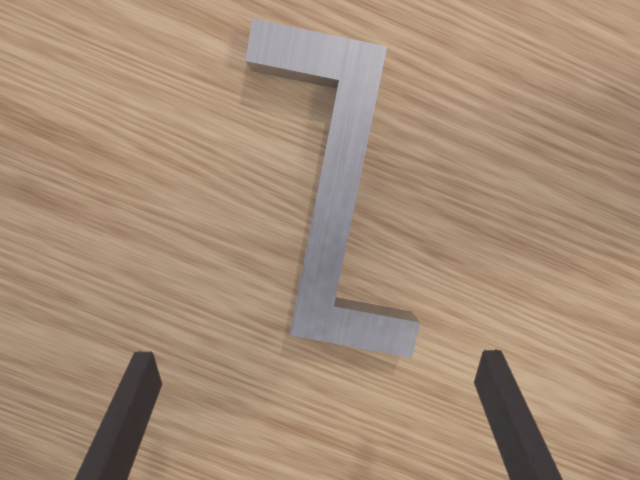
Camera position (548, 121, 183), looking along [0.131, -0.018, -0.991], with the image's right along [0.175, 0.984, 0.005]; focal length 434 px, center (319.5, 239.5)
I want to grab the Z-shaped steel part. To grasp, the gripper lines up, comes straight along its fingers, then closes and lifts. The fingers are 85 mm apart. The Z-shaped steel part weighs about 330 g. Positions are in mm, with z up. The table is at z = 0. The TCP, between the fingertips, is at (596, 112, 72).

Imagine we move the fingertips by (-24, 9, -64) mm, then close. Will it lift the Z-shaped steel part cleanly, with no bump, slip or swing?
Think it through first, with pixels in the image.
Open fingertips: (223, 239) and (433, 238)
Their height above the table: 8 mm
Way in: clear.
The fingers overlap it by 11 mm from their tips.
Width at the pads: 17 mm
Once gripped, the pads press on it head-on.
Weight: about 330 g
Center of mass: (335, 196)
The pads can hold that.
Answer: Yes
